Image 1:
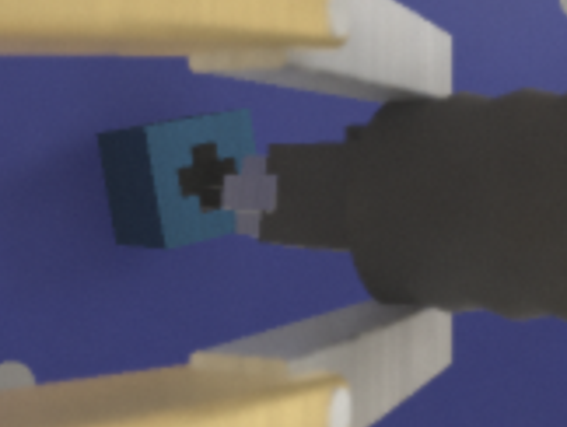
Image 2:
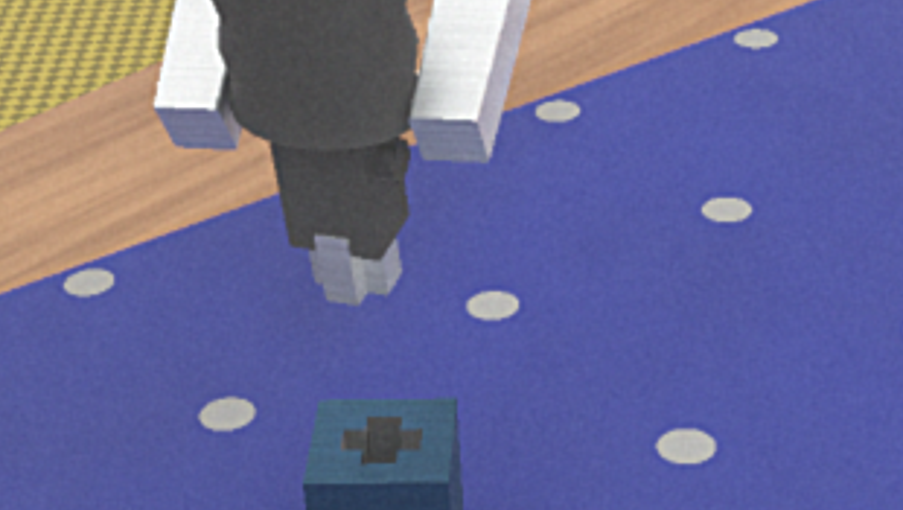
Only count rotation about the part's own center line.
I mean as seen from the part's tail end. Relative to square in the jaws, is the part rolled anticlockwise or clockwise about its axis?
clockwise
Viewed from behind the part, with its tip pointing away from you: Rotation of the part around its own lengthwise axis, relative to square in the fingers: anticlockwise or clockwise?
clockwise
